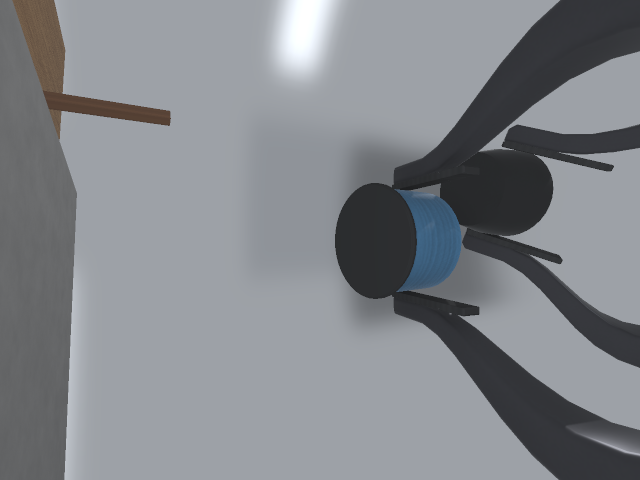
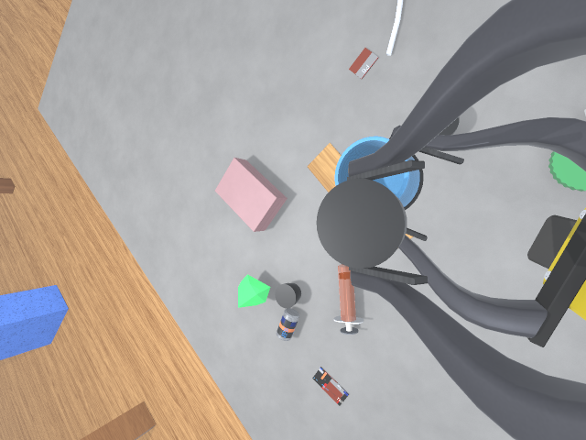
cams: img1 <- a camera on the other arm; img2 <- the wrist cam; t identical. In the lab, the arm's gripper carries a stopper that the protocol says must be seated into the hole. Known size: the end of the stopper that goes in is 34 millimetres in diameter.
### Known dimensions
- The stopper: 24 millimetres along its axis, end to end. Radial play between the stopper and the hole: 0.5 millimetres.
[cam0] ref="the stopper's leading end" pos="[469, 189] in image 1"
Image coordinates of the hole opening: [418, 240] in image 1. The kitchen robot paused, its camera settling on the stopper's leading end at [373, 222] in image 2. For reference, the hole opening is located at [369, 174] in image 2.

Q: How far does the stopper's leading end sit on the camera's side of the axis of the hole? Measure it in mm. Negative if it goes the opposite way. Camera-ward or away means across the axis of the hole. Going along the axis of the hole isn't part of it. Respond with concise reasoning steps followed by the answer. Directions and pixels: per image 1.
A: Image 1: leading end at [469, 189], hole at [418, 240]
Image 2: leading end at [373, 222], hole at [369, 174]
Let g be the gap along the axis, d the offset away from image 1's camera, and s the offset downward in image 1
s ≈ -21.5 mm
In image 1 it looks 19.0 mm out along the axis: 0.64 g - 0.76 d - 0.09 s = 19.0
In image 2 it looks -10.1 mm out along the axis: 0.36 g + 0.93 d + 0.11 s = -10.1
Solving: g = 11.5 mm, d = -12.8 mm
So: 12.8
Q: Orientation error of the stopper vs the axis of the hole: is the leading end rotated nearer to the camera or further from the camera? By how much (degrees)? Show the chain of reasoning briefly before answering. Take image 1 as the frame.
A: Leading end at [469, 189]
20 mm back along its center line: [500, 193]
If it were straight, that would be at [496, 192]
The difference has a component of 3.6 px nearer to the camera
At about 2.38 px/mm, that's 3.6 / 2.38 = 1.5 mm
Its back end leans asin(1.5 / 20) = 4° that way, so its leading end points further from the camera
So: 4° further
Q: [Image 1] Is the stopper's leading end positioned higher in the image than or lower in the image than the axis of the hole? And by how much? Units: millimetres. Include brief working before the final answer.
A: Leading end at [469, 189], hole at [418, 240]
Gap along the axis ≈ 11.4 mm
Pushed straight in, it lands at [451, 186]
Its miss has a component of 55.2 px toward the top of the picture
Scale that way ≈ 2.57 px/mm
Offset = 55.2 / 2.57 = 21.5 mm
So: 21.5 mm higher
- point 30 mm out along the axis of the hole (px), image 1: [462, 240]
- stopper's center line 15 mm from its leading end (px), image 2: [363, 223]
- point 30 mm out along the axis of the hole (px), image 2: [345, 165]
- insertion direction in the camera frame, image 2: [0.56, 0.00, 0.83]
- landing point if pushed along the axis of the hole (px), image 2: [380, 222]
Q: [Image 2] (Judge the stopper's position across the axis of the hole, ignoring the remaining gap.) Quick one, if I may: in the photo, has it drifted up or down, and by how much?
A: Down, 22.3 mm
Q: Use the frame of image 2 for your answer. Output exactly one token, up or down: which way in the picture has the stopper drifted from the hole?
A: down
